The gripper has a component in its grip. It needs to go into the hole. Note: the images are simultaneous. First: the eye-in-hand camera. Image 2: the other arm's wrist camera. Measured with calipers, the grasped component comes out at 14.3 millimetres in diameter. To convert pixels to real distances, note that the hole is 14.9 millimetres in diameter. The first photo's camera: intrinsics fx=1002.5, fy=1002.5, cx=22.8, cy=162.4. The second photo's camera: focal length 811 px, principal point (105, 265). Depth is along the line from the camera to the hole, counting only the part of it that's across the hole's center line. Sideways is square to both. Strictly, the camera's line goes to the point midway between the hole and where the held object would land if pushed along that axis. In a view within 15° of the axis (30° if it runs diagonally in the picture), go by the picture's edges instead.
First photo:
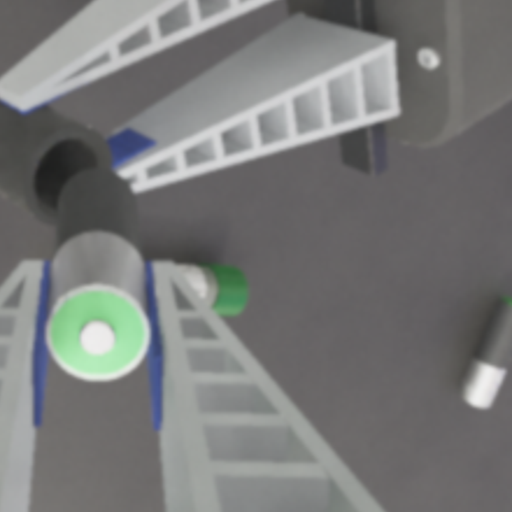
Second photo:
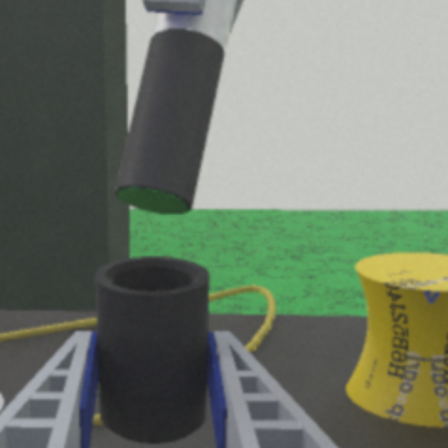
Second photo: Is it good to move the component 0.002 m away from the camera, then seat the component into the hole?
No. That move goes the wrong way. Tilt the component's rear end 12 deg left and 33 deg towards the camera, pivoting on its tip. Move the component 0.002 m towards the camera. Then push it straight in.
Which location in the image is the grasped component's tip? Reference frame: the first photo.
(97, 204)
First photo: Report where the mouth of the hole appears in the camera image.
(69, 176)
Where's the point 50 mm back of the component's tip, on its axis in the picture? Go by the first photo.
(97, 334)
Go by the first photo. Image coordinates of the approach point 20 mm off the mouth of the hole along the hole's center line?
(130, 213)
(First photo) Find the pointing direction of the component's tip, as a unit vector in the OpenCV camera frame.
[0.07, -0.32, 0.95]
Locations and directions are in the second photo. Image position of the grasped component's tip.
(152, 202)
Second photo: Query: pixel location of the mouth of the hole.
(152, 274)
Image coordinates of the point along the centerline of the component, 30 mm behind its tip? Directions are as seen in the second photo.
(186, 52)
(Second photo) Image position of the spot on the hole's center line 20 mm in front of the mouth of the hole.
(151, 165)
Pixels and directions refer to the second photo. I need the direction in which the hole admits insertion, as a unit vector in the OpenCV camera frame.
[0.02, 0.94, 0.33]
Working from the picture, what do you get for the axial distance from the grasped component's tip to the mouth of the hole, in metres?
0.013 m
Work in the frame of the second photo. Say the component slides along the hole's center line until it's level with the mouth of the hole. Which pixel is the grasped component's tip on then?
(153, 270)
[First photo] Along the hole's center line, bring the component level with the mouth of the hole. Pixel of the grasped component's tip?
(59, 181)
